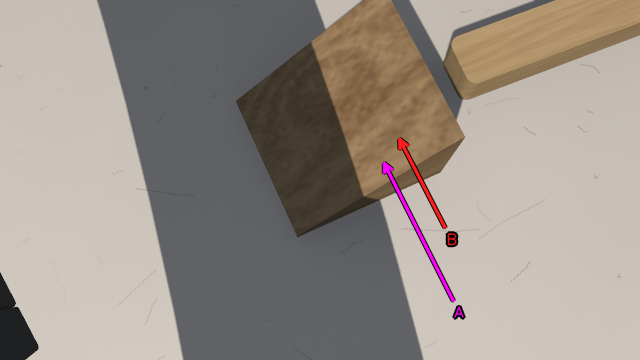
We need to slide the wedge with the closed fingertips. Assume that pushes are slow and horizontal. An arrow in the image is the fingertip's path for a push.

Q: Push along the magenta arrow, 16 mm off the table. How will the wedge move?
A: It slides along with almost no turn.

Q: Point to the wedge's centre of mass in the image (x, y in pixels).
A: (359, 115)
